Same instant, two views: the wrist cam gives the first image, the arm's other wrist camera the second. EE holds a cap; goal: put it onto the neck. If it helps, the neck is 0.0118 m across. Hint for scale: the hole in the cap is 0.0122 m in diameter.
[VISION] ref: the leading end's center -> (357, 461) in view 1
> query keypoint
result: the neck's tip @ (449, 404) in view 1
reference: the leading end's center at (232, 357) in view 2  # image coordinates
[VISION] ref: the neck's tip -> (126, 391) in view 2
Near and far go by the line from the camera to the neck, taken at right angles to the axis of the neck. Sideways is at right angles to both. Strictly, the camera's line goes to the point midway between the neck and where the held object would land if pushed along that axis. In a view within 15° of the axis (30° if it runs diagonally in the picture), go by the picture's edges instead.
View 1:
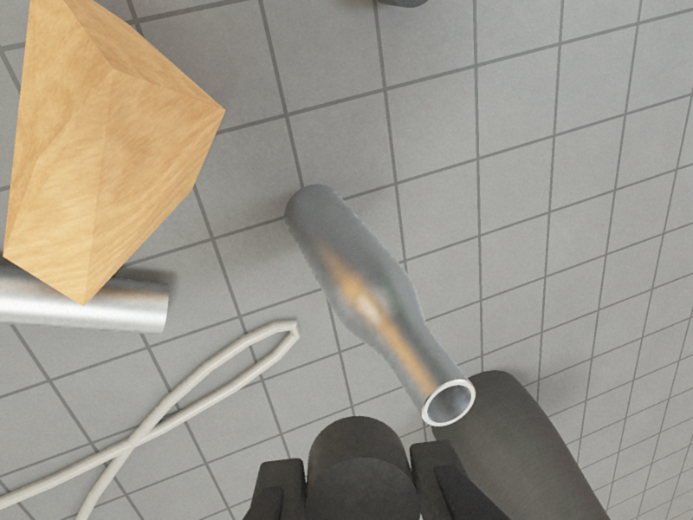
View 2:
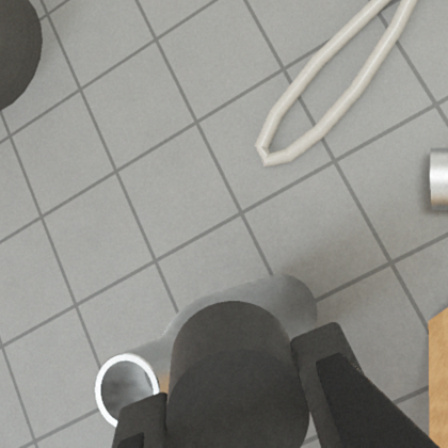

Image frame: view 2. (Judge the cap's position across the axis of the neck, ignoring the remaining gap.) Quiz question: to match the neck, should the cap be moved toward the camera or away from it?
Away from it

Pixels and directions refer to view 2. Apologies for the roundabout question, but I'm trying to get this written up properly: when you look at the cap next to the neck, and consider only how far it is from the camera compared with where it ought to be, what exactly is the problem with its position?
It's too close to the camera

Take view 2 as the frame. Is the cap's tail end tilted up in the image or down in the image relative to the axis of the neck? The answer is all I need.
Down

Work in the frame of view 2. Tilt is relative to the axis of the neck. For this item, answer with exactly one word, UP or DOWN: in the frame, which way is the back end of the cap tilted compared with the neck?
DOWN

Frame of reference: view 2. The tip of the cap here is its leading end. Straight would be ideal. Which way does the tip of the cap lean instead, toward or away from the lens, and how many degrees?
Away from the lens, 12°

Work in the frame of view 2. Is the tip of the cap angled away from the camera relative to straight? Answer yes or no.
yes

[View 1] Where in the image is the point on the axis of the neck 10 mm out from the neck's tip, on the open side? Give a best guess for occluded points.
(477, 443)

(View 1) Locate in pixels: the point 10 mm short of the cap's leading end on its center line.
(360, 495)

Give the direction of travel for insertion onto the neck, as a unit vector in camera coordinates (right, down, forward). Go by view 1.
[-0.33, -0.47, 0.82]

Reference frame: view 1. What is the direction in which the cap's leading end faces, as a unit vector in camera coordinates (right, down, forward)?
[-0.04, -0.13, 0.99]

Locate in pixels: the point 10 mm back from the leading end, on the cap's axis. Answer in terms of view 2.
(236, 397)

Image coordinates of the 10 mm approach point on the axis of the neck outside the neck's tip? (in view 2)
(92, 409)

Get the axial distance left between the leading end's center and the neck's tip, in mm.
6

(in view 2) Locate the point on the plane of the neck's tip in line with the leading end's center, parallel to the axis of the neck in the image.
(244, 350)

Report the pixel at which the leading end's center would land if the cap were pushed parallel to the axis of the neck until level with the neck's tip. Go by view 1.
(346, 437)
